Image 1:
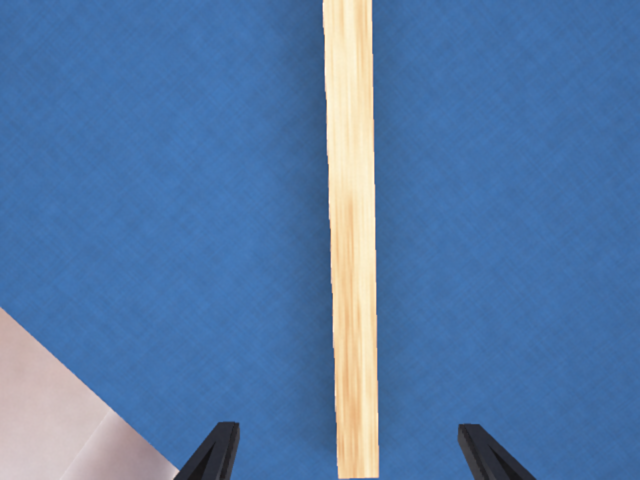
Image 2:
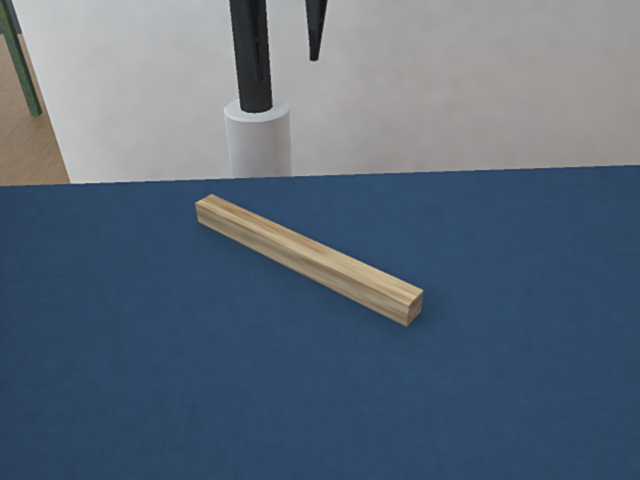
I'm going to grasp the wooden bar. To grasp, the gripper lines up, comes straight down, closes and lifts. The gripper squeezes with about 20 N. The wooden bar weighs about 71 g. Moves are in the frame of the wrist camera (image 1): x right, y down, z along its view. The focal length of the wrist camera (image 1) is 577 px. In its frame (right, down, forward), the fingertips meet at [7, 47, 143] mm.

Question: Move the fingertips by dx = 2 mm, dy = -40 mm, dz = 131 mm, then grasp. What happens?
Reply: The fingers miss it, and close on air.
